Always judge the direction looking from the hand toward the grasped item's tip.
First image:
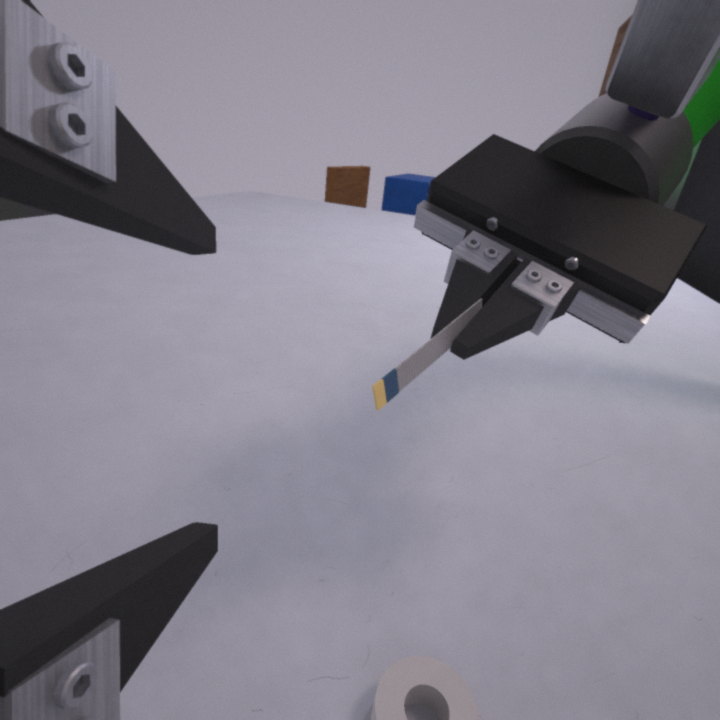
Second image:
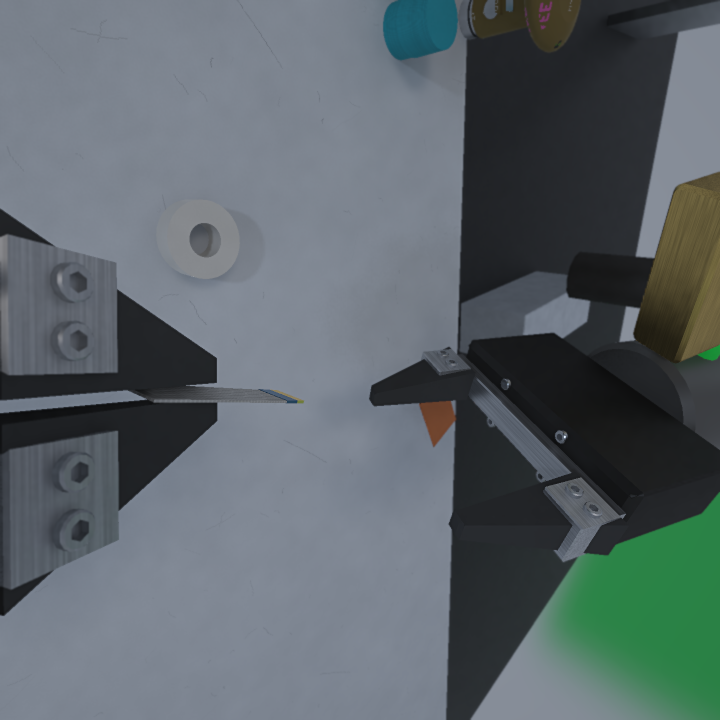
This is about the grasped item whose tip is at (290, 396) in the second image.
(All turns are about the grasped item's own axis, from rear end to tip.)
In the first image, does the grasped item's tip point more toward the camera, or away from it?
Toward
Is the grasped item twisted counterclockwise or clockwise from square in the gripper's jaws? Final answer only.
Clockwise
